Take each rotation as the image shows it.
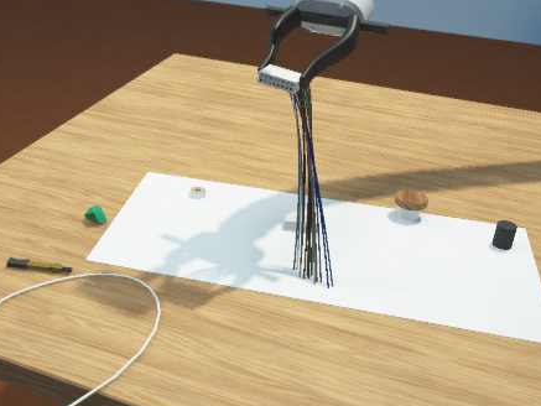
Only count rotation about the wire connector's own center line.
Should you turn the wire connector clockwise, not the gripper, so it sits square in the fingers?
no

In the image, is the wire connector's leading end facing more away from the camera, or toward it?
toward
